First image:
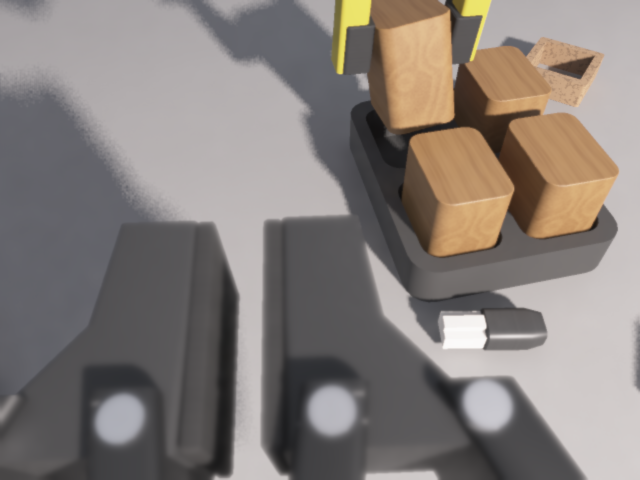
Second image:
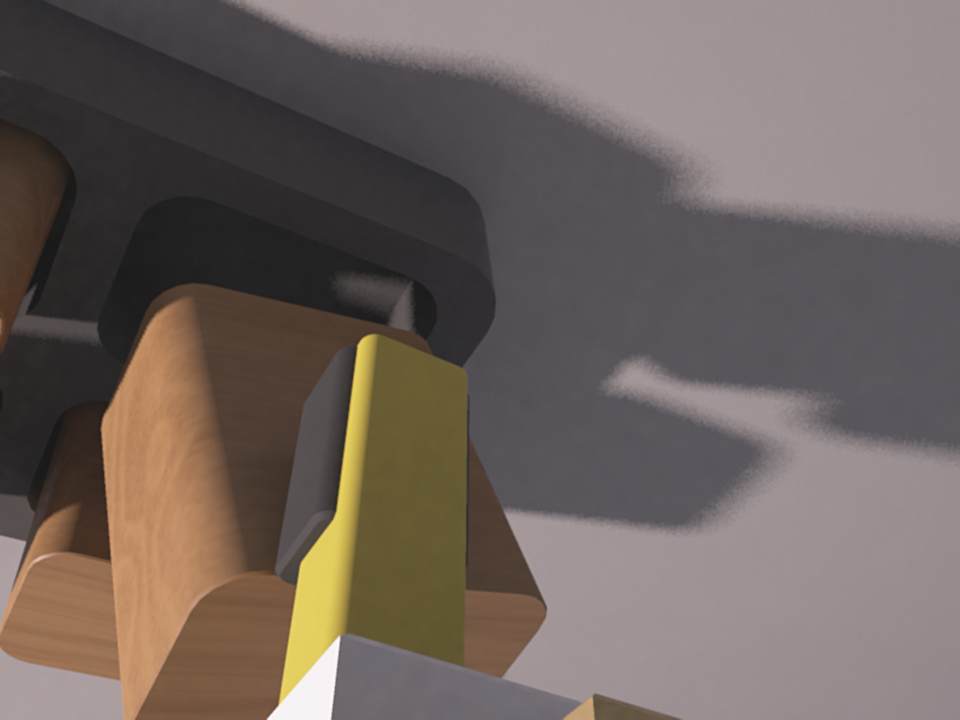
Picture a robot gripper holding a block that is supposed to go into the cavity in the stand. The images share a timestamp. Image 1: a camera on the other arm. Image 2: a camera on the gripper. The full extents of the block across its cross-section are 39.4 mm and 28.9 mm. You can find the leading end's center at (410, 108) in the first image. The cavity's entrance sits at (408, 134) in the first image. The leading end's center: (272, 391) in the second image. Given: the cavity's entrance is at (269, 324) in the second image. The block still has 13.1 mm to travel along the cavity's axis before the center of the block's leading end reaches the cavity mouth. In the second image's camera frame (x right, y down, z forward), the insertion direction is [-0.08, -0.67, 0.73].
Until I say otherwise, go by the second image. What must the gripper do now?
Tilt the block's tail end 13° left and 4° to the far side, pivoting on its leading end. Then guide it straight in.
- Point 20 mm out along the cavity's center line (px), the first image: (413, 97)
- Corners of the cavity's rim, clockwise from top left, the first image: (362, 111), (426, 101), (459, 159), (387, 170)
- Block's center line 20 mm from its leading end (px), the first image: (406, 66)
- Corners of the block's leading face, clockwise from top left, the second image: (160, 272), (444, 338), (358, 484), (90, 448)
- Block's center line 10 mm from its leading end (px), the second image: (285, 442)
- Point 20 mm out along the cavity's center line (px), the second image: (258, 425)
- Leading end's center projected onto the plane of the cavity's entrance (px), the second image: (278, 328)
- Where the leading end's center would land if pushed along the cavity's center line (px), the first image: (407, 132)

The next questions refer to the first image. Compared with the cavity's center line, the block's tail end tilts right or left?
Left

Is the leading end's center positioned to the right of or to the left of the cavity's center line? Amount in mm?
0 mm
